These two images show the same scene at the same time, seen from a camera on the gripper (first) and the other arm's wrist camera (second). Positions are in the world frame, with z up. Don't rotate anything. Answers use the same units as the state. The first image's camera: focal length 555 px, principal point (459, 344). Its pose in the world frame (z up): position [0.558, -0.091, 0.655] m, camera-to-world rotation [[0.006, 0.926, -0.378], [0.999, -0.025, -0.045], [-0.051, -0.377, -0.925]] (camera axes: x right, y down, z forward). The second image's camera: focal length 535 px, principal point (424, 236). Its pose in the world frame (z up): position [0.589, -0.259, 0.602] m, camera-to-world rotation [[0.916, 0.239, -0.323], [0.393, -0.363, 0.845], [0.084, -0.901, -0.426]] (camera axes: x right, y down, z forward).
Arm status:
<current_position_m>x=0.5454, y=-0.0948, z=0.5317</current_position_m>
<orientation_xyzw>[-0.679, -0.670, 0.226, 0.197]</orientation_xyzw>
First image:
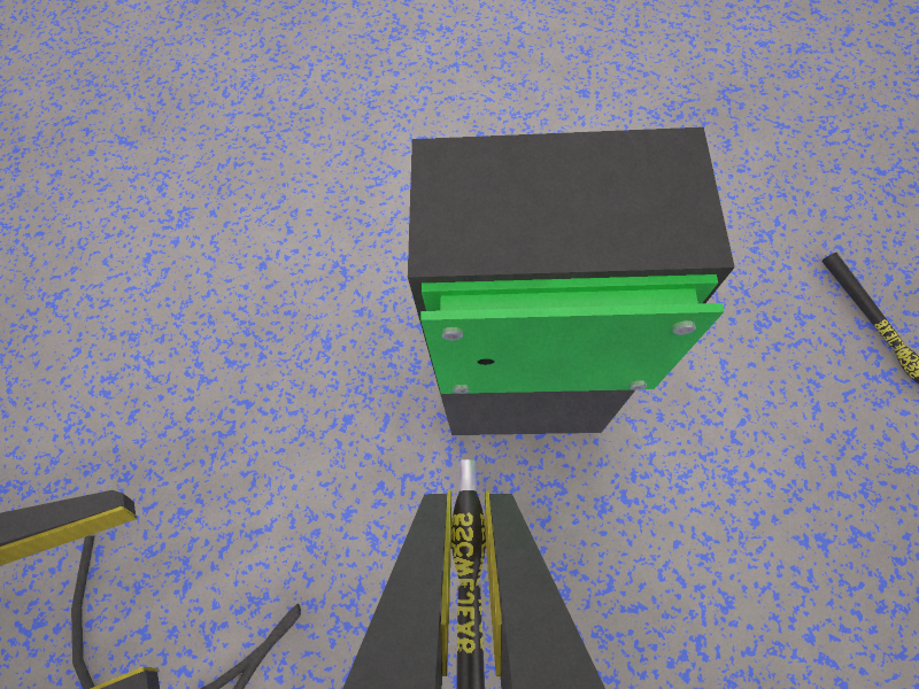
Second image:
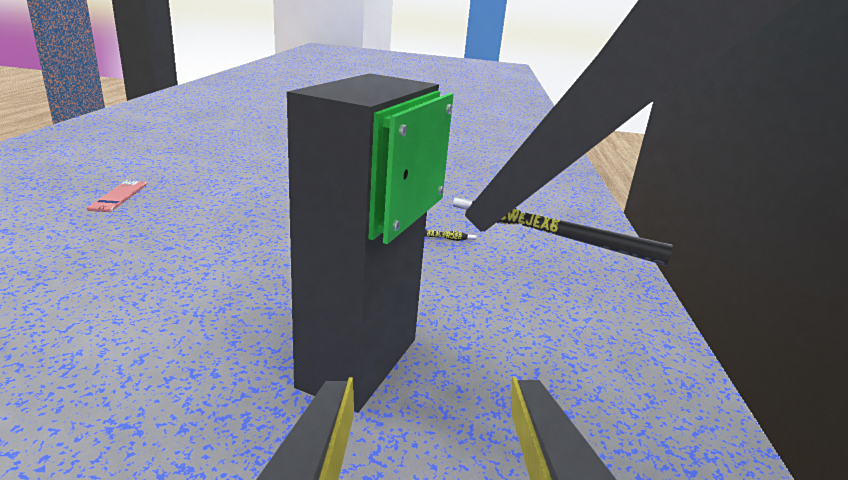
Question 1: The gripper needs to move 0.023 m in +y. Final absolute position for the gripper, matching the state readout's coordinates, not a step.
x=0.5454, y=-0.0718, z=0.5317
